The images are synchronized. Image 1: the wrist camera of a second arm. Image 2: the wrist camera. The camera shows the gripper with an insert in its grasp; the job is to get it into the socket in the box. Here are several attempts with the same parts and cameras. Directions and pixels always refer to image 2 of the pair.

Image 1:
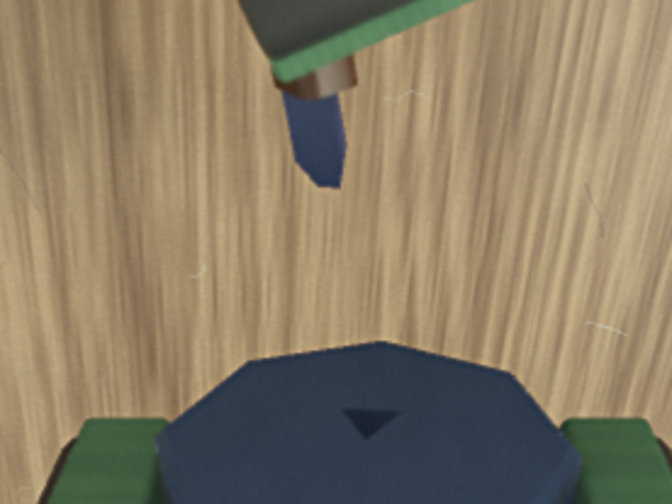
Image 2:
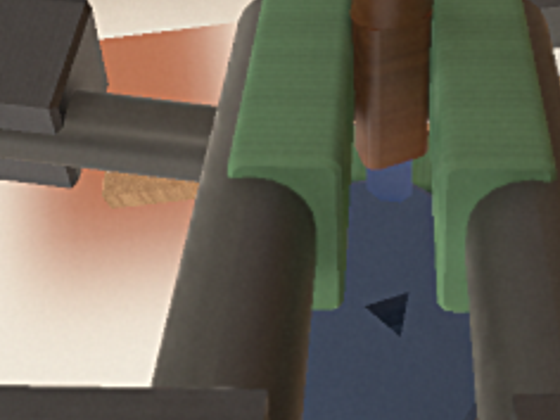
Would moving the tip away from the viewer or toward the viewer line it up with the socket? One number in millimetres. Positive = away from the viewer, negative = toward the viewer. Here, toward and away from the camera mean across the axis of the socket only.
-3.0
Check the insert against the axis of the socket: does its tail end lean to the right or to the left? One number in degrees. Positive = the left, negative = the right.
-1
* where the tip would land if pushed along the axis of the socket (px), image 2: (392, 289)

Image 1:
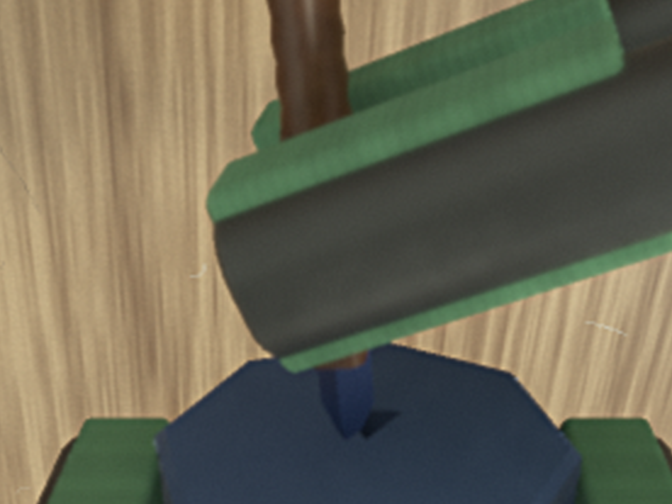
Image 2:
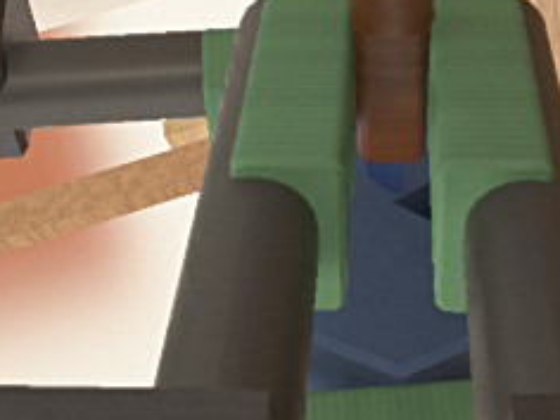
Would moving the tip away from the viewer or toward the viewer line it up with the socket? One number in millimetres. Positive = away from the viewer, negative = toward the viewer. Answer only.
-1.6
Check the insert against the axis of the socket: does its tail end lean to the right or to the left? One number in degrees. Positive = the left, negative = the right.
-1
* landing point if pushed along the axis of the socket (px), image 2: (391, 189)

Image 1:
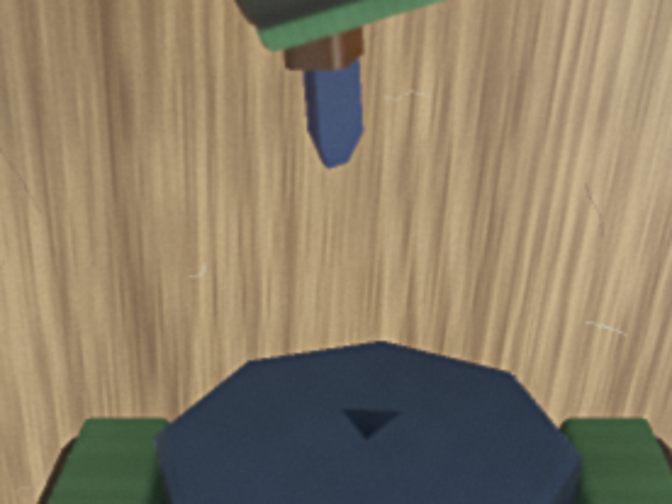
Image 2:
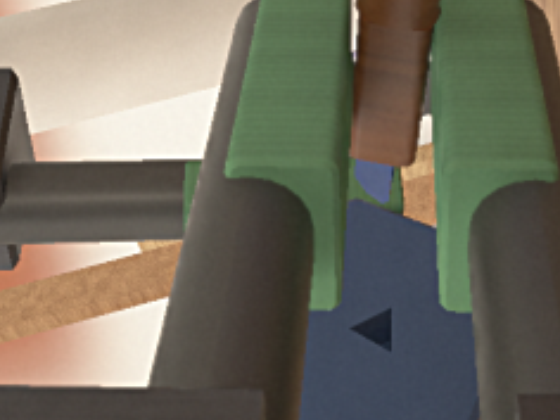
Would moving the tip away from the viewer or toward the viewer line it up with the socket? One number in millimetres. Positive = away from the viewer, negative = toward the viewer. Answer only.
-3.0
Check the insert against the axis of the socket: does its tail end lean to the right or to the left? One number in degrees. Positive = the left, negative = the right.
-3
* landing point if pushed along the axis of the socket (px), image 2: (376, 307)

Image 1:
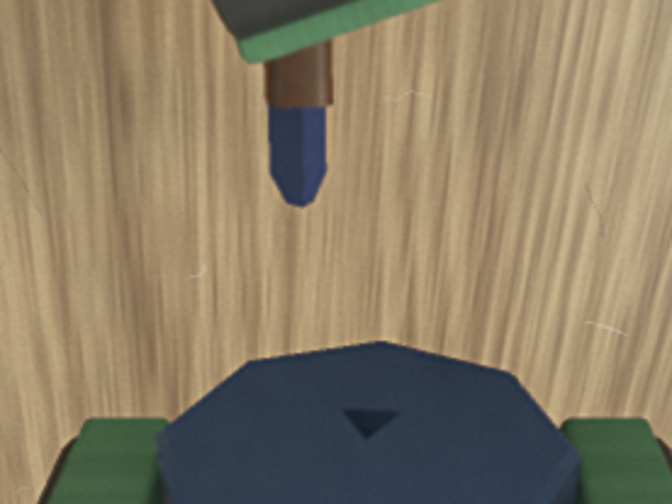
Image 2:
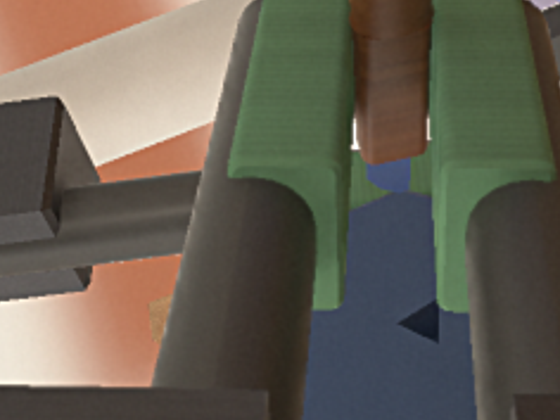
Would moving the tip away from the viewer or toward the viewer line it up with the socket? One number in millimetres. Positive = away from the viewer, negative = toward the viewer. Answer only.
-5.7
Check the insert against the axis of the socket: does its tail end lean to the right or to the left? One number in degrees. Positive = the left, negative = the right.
-9
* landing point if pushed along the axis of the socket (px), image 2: (419, 279)

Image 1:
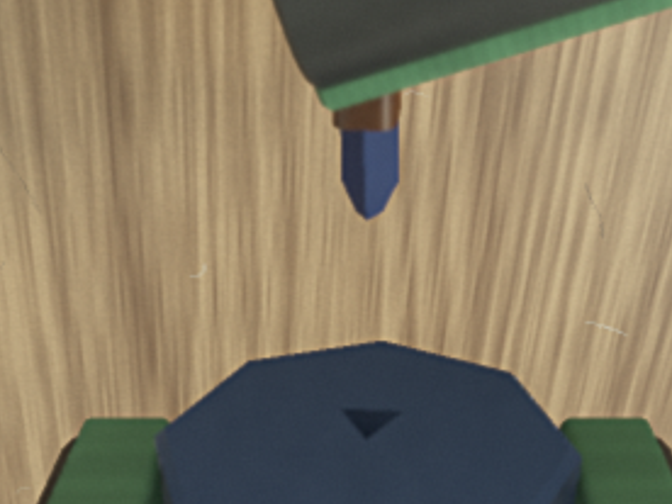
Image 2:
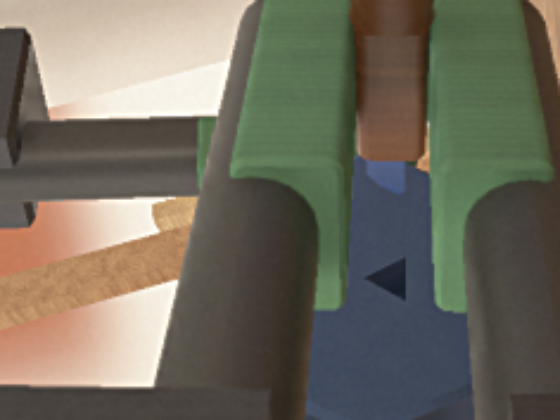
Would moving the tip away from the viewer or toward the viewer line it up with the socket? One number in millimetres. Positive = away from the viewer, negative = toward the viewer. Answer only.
0.0
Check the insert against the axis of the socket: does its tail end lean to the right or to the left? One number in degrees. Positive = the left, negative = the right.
0
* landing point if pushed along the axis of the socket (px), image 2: (391, 278)
